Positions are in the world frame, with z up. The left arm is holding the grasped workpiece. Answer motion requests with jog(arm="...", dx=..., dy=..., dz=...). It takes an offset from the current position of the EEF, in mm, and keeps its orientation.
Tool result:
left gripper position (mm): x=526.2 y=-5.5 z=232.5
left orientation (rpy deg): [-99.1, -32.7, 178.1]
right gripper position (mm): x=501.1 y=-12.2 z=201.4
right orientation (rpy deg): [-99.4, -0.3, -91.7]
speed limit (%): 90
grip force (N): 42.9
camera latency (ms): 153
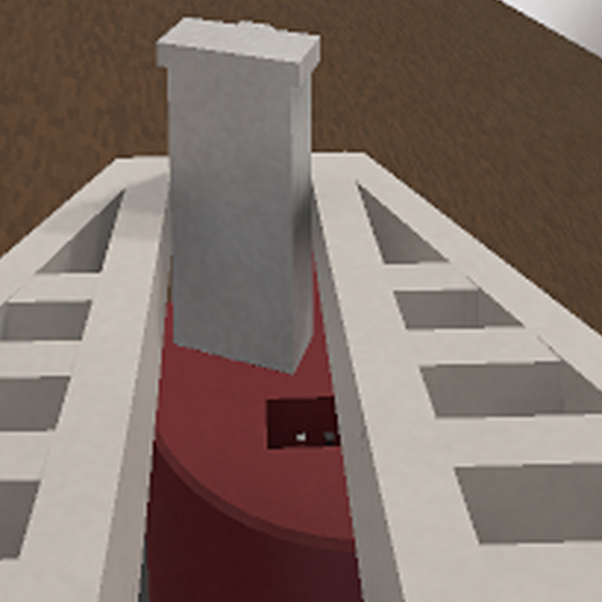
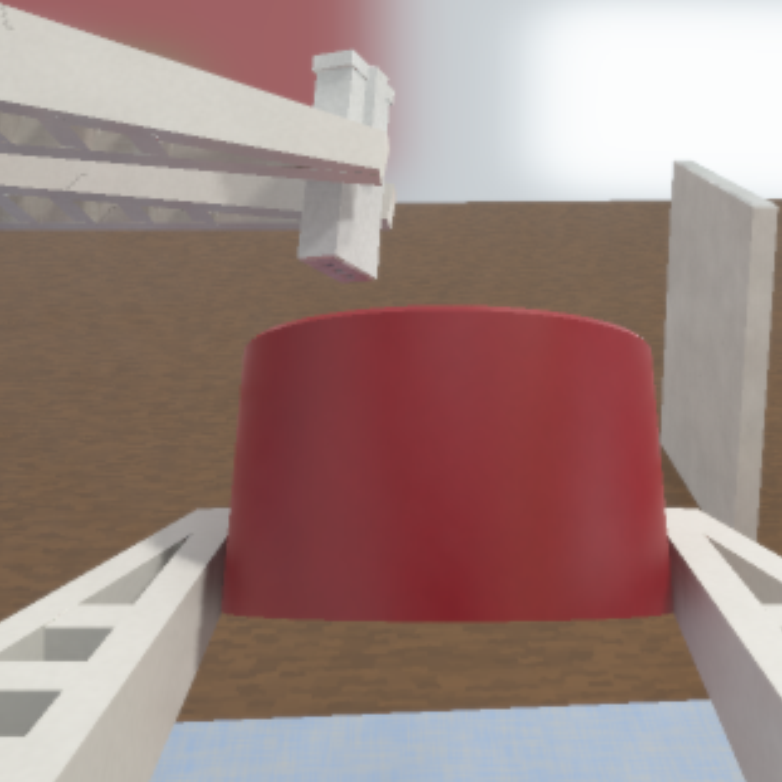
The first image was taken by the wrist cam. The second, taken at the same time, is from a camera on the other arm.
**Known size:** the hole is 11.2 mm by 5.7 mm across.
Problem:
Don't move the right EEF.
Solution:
jog(arm="right", dx=0.0, dy=0.0, dz=0.0)
